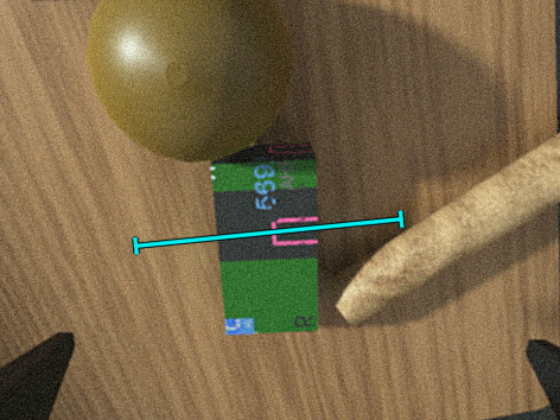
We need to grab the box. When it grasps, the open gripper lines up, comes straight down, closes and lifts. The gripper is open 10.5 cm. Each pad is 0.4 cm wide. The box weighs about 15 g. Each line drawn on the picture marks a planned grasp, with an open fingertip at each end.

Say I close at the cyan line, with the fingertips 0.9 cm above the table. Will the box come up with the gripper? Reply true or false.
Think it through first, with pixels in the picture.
Open fingertips: (135, 245) and (401, 219)
Way in: clear.
The fingers overlap it by 1.5 cm from their tips.
Width at the pads: 3.6 cm
Once gripped, the pads press on it head-on.
Weight: about 15 g
Center of mass: (267, 239), 0.2 cm horizontally from the middle of where it's gripped
The pads can hold that.
Answer: true
